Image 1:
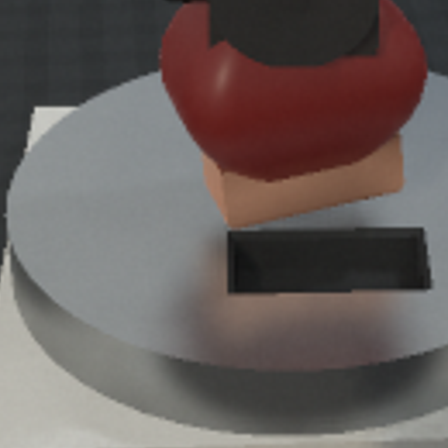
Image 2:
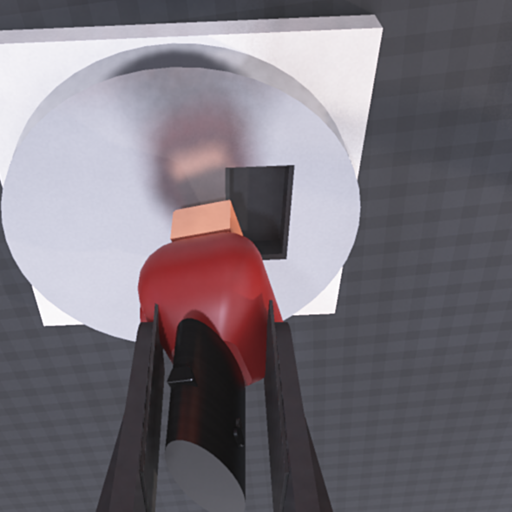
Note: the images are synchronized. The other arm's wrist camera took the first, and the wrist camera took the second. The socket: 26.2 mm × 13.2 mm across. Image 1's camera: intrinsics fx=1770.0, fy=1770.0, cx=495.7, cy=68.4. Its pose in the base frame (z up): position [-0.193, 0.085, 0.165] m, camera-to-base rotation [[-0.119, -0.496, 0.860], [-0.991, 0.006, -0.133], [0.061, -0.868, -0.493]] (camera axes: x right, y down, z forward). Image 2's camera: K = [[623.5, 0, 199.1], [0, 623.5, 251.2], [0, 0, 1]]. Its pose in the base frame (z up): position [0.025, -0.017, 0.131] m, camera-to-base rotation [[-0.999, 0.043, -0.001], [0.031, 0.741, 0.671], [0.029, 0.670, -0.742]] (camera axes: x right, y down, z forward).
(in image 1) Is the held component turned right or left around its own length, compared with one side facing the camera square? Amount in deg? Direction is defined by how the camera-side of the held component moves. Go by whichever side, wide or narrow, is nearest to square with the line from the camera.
14° right

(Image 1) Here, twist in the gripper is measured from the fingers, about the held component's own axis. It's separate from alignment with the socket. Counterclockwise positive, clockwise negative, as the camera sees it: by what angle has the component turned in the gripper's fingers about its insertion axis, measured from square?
16°

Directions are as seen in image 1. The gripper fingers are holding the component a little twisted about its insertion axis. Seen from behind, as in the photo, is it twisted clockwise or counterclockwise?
Counterclockwise

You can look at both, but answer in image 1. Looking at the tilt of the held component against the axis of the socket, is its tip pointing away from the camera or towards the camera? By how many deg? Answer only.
5° towards

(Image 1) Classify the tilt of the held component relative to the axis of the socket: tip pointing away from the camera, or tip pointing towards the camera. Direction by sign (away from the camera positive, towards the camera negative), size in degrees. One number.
-5

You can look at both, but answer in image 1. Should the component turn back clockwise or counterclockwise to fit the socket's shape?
clockwise

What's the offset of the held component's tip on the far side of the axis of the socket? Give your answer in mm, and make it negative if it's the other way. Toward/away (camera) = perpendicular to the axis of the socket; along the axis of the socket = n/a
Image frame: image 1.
10

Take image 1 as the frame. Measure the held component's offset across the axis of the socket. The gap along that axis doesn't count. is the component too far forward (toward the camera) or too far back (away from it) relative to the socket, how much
too far back, 10 mm

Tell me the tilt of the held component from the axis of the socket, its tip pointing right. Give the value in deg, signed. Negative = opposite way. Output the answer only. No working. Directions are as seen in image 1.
5

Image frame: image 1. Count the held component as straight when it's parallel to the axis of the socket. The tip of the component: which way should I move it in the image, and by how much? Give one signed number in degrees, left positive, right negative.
5°
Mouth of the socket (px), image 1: (328, 259)
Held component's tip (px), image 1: (305, 191)
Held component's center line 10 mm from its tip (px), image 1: (298, 129)
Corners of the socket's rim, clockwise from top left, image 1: (234, 234), (417, 231), (425, 285), (234, 290)
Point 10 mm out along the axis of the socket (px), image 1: (329, 200)
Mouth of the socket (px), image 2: (258, 216)
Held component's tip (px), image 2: (218, 242)
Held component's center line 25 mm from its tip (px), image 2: (214, 332)
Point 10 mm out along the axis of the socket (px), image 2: (262, 244)
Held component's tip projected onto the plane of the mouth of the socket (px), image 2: (216, 228)
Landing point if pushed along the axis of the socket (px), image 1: (304, 221)
